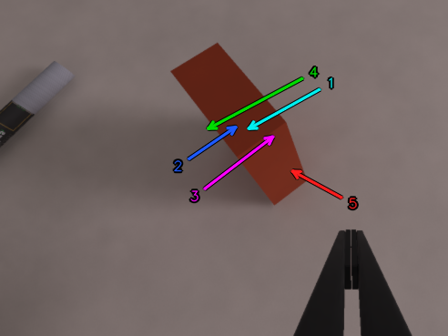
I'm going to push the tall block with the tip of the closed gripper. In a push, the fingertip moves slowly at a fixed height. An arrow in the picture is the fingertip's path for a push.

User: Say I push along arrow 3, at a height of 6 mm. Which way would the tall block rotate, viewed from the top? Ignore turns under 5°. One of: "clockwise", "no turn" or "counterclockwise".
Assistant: clockwise
